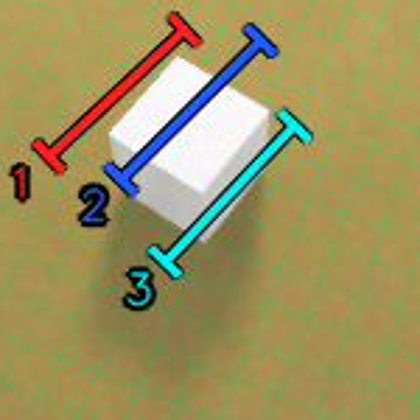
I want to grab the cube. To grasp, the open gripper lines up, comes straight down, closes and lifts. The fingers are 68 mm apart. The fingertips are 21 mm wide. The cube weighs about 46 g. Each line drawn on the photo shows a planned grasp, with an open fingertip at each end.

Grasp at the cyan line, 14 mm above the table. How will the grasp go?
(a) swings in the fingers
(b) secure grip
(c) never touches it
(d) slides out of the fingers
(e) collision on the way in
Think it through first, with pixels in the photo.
Open fingertips: [165, 262] and [294, 125]
Way in: clear.
The fingers overlap it by 23 mm from their tips.
Width at the pads: 37 mm
Once gripped, the pads press on it head-on.
Weight: about 46 g
Center of mass: [191, 151], 16 mm horizontally from the middle of where it's gripped
The pads can hold that.
Answer: b
